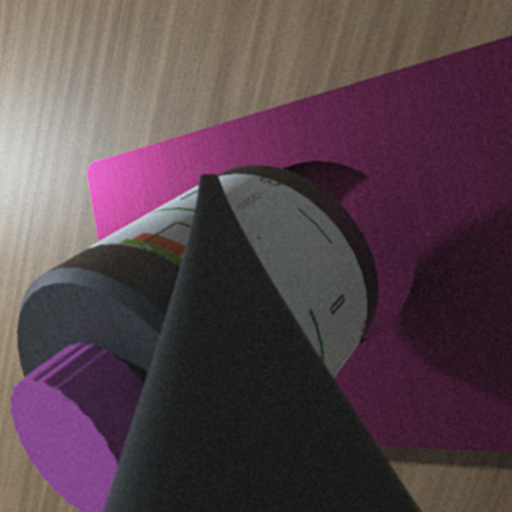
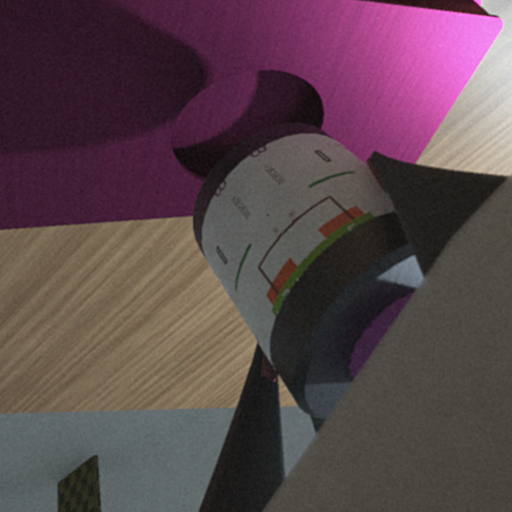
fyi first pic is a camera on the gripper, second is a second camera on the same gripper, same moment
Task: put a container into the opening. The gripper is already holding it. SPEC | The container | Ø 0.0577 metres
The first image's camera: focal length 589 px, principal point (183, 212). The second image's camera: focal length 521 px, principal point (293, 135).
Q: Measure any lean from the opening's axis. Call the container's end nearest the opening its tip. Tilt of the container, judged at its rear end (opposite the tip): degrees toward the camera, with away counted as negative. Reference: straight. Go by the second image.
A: 10.9°

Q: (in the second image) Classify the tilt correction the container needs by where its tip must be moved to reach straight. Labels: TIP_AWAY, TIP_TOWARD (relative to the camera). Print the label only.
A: TIP_TOWARD

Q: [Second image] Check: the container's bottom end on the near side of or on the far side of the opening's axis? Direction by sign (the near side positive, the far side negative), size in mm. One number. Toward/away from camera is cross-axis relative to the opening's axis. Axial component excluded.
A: -1

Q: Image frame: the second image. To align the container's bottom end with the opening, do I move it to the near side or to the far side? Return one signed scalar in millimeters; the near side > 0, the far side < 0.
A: 1

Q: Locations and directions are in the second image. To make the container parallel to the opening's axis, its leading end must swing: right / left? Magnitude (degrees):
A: 15.4° right
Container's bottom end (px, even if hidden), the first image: (275, 264)
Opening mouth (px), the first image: (315, 255)
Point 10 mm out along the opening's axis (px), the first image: (302, 259)
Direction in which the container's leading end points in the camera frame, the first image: [0.60, -0.36, 0.72]
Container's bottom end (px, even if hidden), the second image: (270, 196)
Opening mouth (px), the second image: (250, 132)
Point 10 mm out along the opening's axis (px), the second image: (257, 151)
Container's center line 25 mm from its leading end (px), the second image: (310, 240)
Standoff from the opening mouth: 31 mm
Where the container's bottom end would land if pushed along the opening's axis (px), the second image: (247, 134)
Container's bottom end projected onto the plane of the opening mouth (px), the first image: (317, 252)

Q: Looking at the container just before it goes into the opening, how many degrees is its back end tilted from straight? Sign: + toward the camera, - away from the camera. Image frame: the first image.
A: -11.2°
